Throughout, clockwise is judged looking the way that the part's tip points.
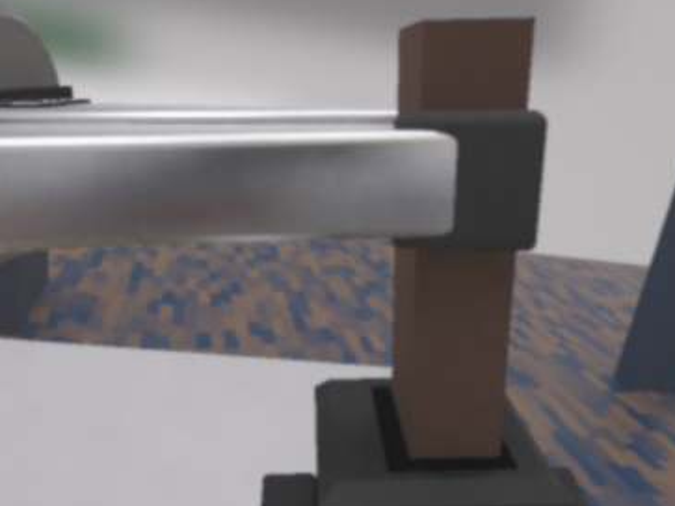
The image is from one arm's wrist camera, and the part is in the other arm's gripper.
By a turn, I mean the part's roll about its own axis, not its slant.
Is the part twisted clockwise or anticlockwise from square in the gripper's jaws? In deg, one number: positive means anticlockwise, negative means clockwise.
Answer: 11
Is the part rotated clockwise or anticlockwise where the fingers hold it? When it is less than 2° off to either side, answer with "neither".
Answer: anticlockwise
